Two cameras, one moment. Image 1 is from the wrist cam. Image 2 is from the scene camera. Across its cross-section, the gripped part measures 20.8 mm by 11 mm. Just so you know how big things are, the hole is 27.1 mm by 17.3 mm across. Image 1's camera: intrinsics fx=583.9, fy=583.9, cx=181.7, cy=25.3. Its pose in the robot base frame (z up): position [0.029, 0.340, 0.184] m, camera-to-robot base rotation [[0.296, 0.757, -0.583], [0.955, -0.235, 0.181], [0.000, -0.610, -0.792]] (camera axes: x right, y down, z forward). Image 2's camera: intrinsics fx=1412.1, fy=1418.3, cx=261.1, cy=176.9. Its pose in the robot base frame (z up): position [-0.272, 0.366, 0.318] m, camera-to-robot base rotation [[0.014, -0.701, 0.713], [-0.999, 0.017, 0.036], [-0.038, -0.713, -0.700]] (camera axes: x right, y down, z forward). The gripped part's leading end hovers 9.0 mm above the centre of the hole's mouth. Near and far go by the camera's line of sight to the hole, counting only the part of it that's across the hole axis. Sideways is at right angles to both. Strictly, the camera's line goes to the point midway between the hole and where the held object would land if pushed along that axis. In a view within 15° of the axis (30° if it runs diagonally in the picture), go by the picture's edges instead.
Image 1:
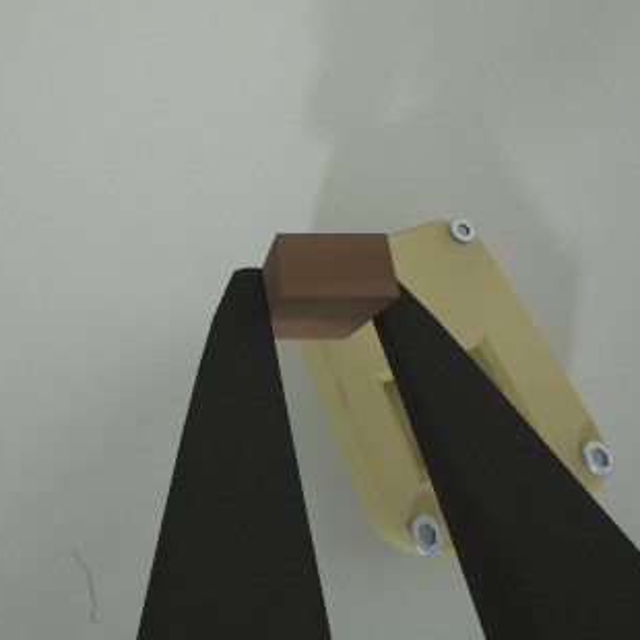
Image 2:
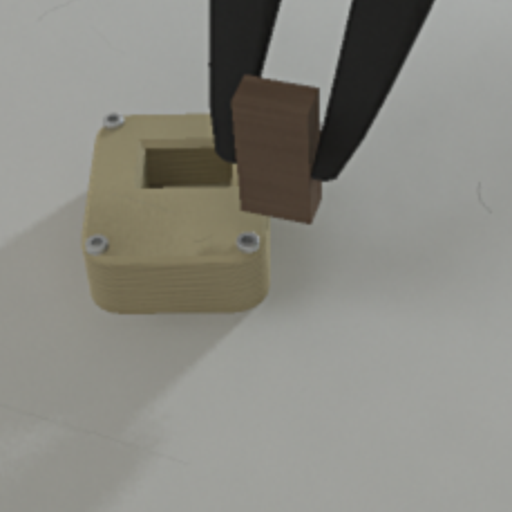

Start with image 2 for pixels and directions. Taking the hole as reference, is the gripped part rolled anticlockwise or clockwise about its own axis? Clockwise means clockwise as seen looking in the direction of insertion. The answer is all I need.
clockwise
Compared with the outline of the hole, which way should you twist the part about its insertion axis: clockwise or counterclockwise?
Twist it counterclockwise.
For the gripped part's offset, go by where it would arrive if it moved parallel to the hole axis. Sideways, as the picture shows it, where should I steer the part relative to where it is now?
Further left
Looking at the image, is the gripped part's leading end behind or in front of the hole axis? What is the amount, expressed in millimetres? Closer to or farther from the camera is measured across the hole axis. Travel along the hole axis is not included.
in front, 29 mm
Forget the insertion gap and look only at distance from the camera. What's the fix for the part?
Move it away from the camera.
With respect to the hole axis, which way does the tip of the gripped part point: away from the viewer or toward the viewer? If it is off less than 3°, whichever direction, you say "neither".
neither
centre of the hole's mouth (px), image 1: (454, 403)
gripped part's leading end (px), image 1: (298, 313)
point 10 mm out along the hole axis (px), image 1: (471, 398)
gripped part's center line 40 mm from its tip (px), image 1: (335, 265)
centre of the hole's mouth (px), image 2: (187, 162)
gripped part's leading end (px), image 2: (281, 204)
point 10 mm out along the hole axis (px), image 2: (184, 138)
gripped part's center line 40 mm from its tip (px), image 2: (275, 97)
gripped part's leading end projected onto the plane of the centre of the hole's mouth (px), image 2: (282, 226)
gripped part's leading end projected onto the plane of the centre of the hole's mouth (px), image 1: (292, 321)
